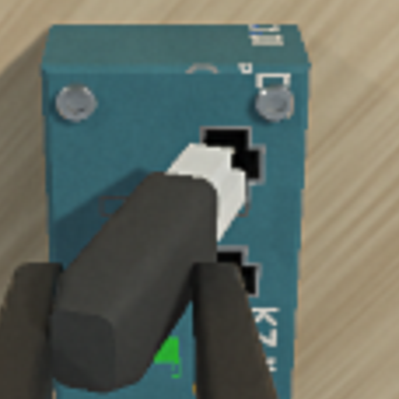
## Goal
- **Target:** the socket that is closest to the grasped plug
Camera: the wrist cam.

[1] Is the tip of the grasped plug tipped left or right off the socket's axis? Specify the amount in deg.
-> 19° right
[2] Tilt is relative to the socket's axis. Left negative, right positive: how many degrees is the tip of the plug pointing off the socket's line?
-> 19°
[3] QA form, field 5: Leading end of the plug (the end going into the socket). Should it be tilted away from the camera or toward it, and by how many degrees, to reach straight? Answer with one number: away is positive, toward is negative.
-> -3°
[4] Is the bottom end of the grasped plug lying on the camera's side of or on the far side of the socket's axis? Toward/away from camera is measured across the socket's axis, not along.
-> Camera's side
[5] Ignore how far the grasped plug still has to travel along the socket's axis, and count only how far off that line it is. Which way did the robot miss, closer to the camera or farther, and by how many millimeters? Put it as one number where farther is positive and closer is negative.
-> -1.9 mm
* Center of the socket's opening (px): [225, 164]
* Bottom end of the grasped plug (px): [210, 181]
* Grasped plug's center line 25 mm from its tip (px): [158, 251]
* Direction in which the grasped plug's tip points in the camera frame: [0.32, -0.42, 0.85]
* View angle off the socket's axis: 24°
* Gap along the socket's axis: 10.0 mm
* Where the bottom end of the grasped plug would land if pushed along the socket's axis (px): [208, 155]
